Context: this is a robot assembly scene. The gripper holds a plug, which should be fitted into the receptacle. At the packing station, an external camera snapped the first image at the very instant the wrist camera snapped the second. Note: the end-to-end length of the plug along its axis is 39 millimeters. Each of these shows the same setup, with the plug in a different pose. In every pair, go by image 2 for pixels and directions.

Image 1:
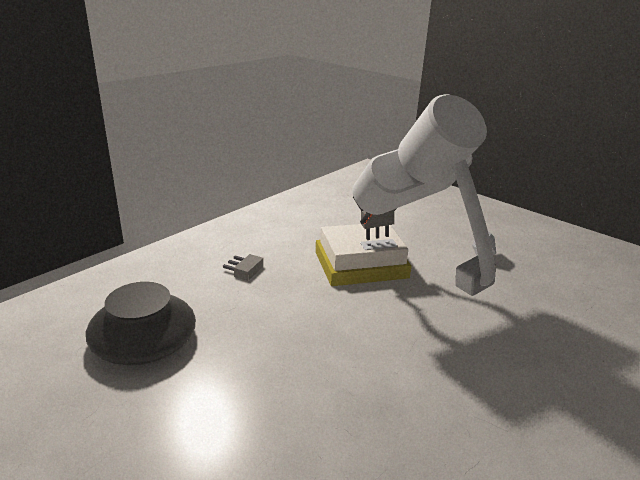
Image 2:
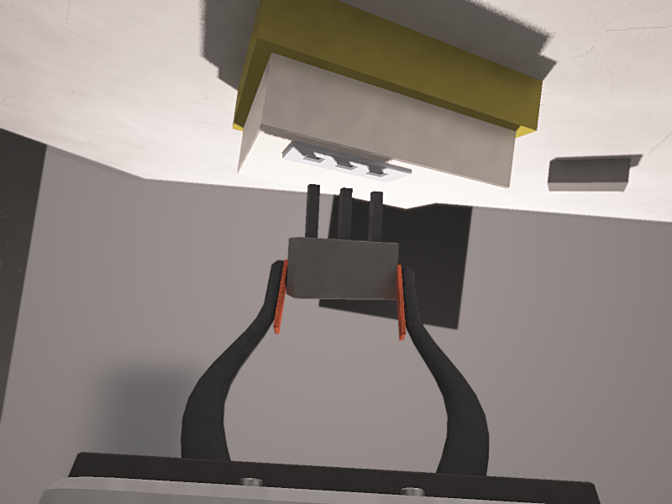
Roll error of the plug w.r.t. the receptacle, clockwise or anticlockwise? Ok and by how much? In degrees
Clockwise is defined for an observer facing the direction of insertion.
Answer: 0.8 degrees anticlockwise
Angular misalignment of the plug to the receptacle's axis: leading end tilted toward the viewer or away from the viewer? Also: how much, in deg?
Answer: 1.6 degrees toward
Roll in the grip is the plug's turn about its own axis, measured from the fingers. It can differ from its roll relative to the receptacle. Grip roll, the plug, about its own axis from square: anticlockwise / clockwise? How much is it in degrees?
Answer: 20.3 degrees clockwise

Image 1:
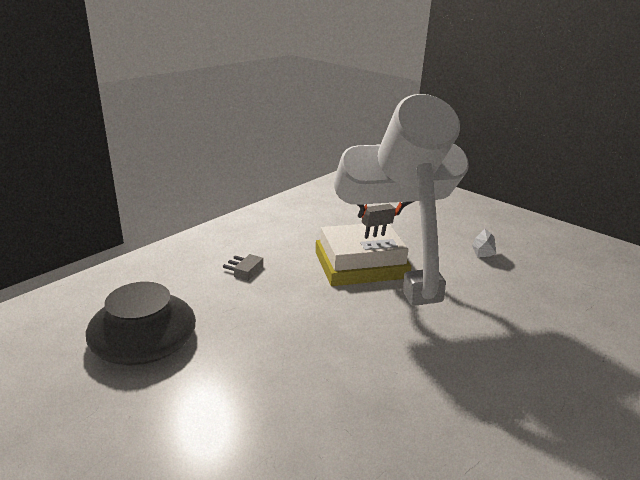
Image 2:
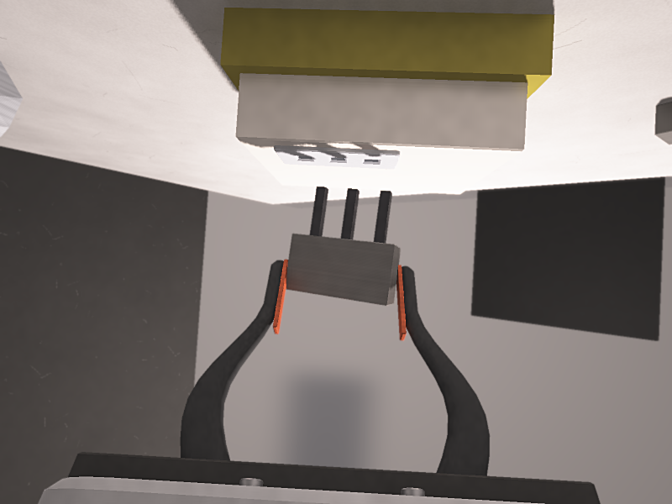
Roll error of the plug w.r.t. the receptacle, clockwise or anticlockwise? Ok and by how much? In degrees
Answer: 15.3 degrees anticlockwise
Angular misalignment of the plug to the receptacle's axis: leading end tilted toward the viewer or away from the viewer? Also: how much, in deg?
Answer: 1.3 degrees away
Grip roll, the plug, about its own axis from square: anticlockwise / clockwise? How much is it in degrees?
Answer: 17.7 degrees anticlockwise

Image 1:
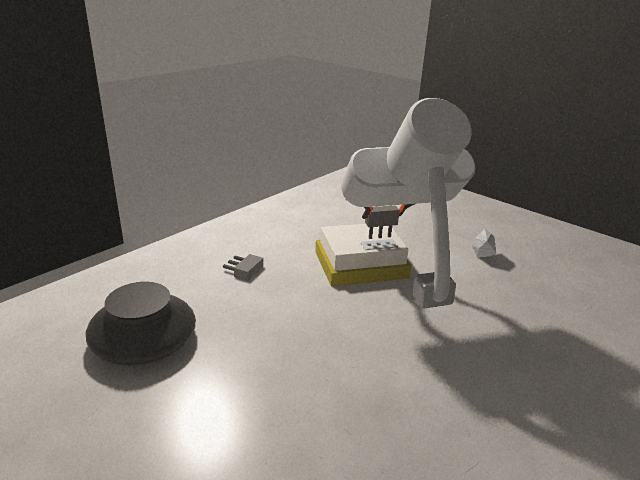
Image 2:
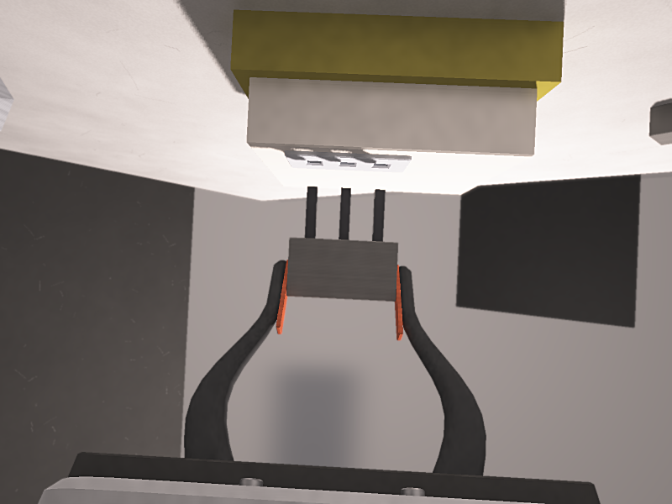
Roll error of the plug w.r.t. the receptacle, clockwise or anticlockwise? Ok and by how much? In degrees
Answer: 0.0 degrees
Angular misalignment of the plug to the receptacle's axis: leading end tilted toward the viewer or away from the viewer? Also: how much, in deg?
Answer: 0.0 degrees
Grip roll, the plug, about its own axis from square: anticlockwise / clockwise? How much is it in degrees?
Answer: 0.0 degrees
